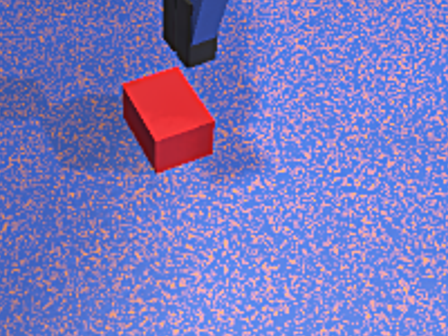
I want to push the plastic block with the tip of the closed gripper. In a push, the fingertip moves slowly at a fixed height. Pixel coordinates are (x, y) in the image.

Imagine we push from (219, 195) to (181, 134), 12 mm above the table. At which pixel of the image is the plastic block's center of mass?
(167, 119)

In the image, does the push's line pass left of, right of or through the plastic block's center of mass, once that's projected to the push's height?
Through it

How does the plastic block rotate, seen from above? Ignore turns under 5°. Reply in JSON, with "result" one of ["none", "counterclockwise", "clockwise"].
{"result": "none"}
